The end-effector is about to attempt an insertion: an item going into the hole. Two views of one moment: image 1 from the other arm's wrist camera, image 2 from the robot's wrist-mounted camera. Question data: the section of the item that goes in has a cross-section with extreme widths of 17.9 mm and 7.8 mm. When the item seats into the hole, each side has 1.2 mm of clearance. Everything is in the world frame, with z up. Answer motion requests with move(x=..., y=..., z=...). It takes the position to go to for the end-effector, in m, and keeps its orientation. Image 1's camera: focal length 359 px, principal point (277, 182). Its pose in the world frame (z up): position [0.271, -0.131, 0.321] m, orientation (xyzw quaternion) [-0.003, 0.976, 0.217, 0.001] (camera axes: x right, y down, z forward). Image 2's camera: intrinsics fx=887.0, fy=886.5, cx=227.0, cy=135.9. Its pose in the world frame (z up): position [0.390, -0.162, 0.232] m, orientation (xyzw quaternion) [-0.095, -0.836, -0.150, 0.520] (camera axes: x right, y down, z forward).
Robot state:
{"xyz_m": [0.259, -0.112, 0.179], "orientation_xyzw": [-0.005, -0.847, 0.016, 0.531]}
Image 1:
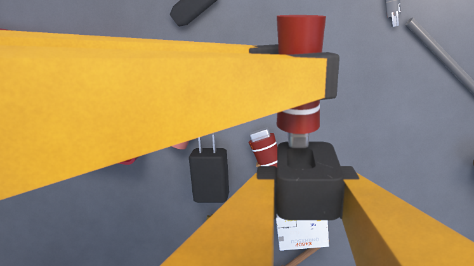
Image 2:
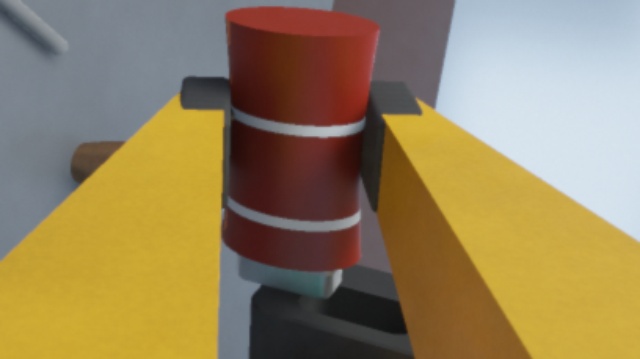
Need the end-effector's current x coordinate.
0.259 m
